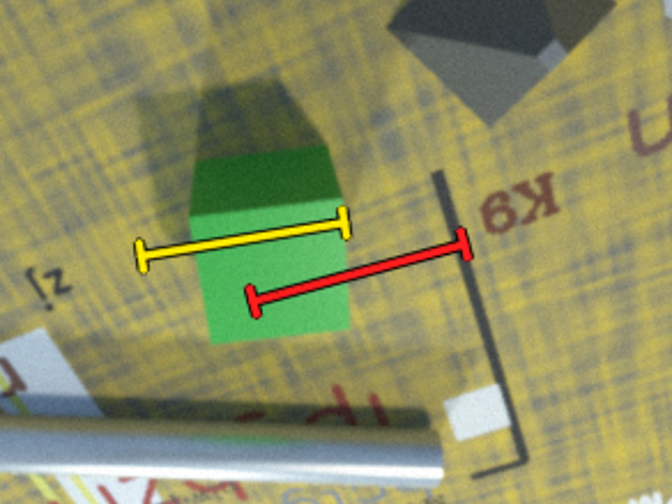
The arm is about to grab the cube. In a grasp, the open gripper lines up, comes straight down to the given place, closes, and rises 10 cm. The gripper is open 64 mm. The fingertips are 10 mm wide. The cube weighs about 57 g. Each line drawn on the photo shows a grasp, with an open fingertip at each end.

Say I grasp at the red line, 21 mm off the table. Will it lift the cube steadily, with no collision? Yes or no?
No
